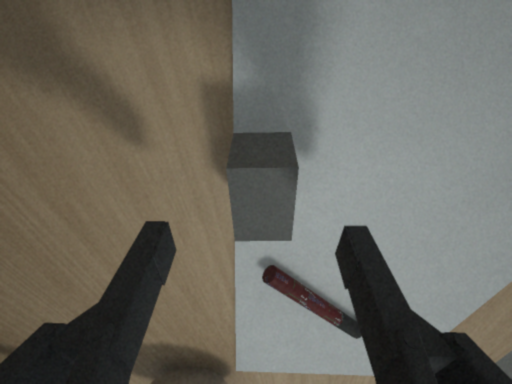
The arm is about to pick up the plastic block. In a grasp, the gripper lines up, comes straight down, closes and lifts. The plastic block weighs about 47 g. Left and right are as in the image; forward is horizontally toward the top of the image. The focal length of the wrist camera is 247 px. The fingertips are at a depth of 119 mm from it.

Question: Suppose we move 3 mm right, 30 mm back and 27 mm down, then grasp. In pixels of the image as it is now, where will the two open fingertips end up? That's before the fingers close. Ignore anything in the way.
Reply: (199, 235) and (324, 238)

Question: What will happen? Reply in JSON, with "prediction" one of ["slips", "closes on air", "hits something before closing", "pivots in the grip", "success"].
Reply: {"prediction": "closes on air"}

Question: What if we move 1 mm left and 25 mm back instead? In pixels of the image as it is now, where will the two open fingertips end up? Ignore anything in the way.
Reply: (180, 266) and (328, 270)

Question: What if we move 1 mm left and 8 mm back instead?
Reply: (174, 247) and (334, 250)

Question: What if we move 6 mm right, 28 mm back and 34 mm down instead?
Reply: (205, 225) and (326, 228)

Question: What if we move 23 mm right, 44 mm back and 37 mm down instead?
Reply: (232, 238) and (345, 240)

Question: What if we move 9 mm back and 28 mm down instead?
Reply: (189, 210) and (324, 213)

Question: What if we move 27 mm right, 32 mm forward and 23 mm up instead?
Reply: (213, 226) and (458, 232)

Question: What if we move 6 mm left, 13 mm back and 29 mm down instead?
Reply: (181, 213) and (313, 216)

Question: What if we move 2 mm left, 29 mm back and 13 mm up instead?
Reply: (173, 293) and (330, 297)
